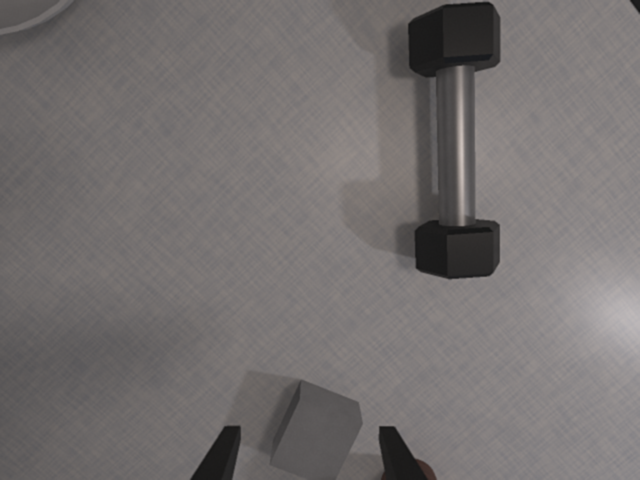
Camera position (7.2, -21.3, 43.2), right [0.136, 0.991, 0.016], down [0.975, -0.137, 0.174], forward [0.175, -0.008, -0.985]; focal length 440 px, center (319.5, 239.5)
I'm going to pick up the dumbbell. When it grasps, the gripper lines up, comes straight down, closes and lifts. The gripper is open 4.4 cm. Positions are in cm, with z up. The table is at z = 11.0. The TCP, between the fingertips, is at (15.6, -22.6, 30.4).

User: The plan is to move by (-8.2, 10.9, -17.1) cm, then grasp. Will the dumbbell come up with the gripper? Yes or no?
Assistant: Yes

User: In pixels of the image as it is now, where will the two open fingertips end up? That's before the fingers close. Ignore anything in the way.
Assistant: (423, 145) and (488, 146)

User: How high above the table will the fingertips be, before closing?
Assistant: 2.3 cm

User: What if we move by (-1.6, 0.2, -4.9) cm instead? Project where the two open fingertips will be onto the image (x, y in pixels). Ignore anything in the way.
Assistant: (258, 326) and (362, 327)
